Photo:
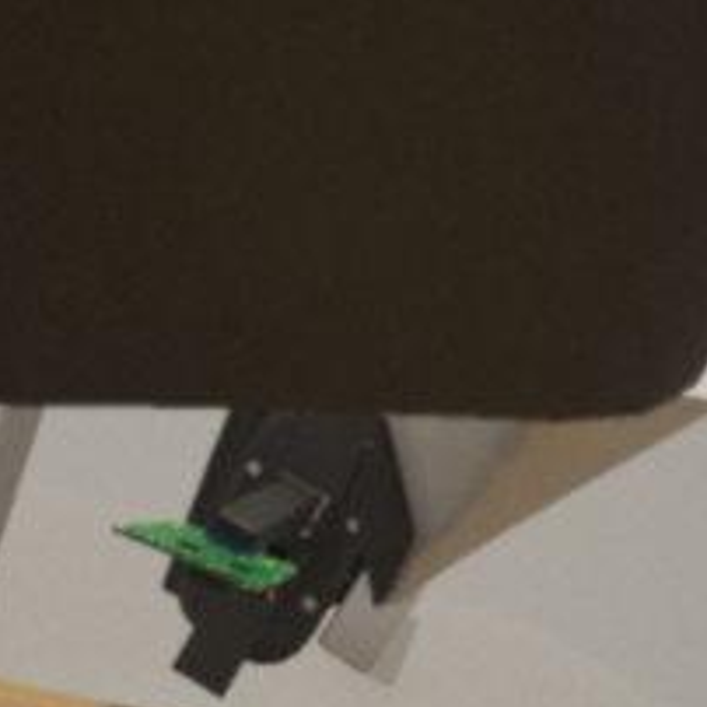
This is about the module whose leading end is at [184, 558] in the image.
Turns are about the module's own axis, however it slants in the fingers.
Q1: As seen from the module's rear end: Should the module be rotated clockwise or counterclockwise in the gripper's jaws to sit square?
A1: counterclockwise
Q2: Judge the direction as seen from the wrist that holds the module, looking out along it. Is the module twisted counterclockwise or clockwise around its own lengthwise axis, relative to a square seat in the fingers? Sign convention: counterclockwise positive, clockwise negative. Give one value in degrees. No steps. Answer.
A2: -8
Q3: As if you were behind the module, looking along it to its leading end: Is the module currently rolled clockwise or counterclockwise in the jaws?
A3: clockwise
